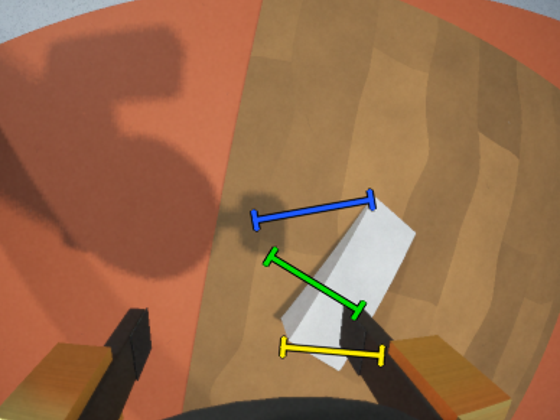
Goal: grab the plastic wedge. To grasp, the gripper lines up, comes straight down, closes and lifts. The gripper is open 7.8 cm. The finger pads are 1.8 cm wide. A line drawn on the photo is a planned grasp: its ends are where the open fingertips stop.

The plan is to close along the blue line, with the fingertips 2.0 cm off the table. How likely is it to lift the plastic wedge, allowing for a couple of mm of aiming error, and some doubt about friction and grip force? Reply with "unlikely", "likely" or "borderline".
unlikely
